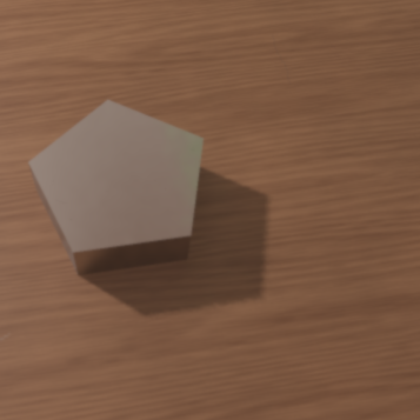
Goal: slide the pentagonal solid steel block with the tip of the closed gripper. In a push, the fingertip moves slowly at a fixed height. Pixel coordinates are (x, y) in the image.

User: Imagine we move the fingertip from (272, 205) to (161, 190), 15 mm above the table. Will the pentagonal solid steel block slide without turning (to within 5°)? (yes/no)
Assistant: yes
